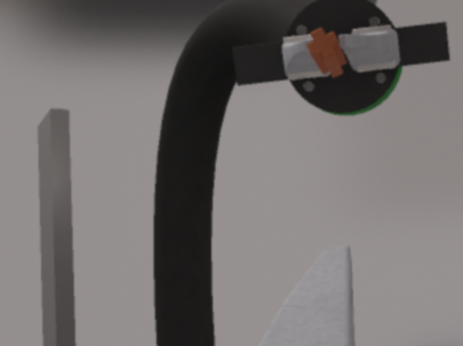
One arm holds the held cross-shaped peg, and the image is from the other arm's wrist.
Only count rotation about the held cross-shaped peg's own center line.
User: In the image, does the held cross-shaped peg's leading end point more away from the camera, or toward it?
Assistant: Toward

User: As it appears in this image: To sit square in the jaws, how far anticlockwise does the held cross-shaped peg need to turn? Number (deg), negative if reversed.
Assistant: -19

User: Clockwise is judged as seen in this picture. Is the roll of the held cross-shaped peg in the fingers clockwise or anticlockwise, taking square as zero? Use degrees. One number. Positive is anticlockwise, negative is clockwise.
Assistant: 19
